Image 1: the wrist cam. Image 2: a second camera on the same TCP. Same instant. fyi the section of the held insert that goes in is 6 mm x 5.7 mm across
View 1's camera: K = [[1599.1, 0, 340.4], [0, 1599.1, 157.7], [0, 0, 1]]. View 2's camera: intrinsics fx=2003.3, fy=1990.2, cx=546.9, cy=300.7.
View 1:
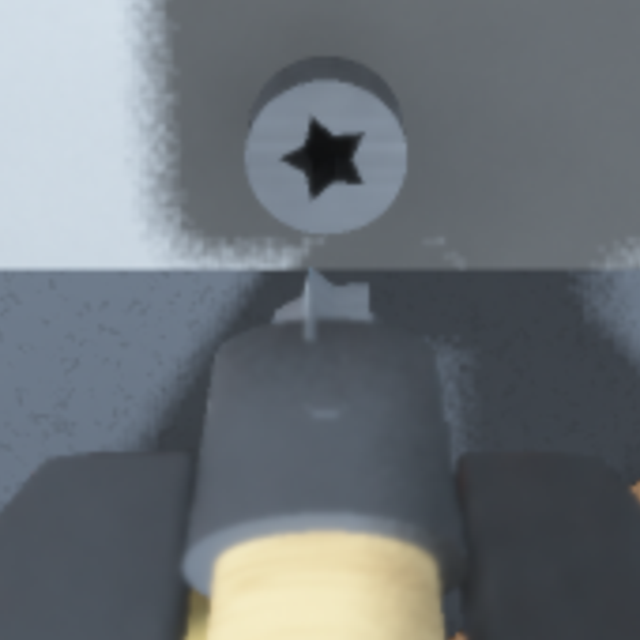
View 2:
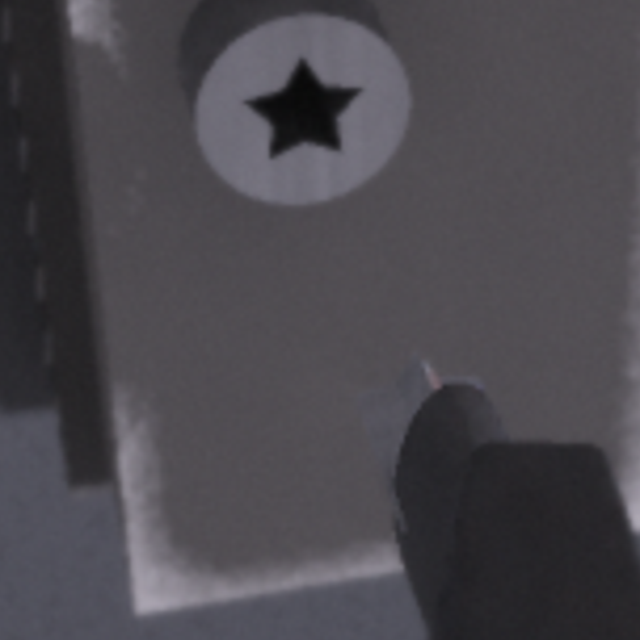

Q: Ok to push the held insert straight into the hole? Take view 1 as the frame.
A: Yes. It's lined up and straight, so slide it straight in.
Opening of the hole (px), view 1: x=326, y=158
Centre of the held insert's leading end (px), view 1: x=326, y=310
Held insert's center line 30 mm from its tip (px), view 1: x=325, y=592
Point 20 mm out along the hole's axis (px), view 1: x=326, y=255
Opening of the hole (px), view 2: x=304, y=112
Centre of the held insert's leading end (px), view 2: x=416, y=401
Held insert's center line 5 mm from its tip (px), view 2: x=441, y=466
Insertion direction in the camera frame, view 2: [-0.28, -0.55, 0.78]
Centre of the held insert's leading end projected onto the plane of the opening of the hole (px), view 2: x=304, y=112
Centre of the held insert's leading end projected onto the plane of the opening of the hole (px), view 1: x=326, y=158
